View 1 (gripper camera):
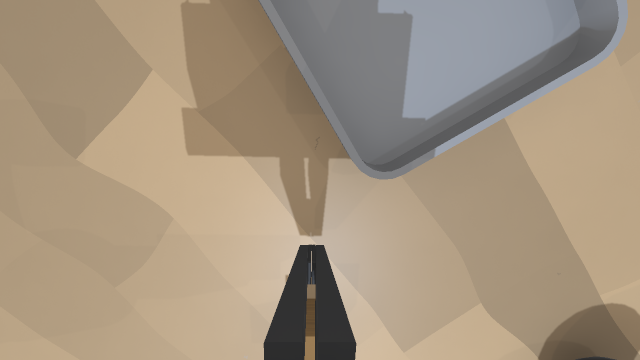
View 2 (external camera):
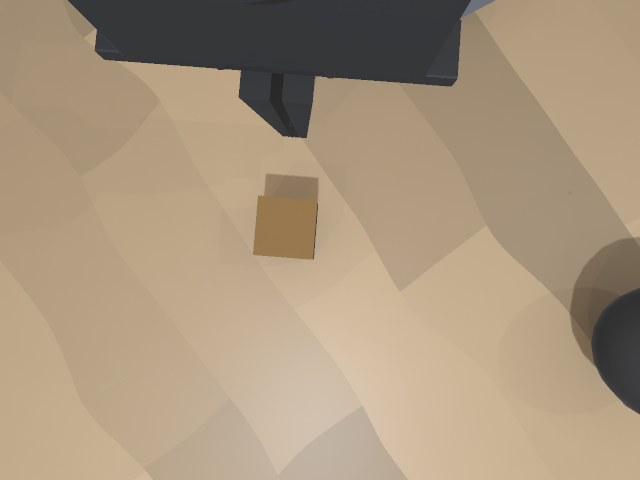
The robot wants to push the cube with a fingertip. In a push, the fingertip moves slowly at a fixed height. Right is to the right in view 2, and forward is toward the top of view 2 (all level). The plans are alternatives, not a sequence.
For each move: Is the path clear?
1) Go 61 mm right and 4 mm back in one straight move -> Yes
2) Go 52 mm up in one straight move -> Yes
